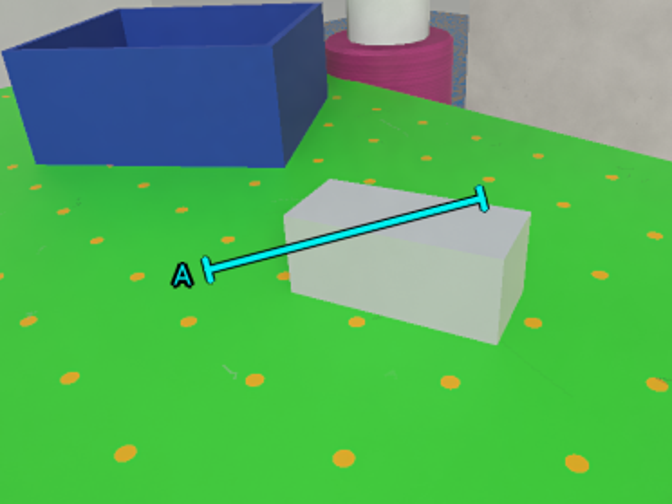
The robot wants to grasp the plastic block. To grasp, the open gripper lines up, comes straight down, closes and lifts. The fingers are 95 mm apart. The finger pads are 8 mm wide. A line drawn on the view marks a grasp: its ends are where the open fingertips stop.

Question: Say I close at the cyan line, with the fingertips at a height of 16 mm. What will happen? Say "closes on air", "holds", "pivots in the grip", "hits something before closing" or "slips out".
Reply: holds
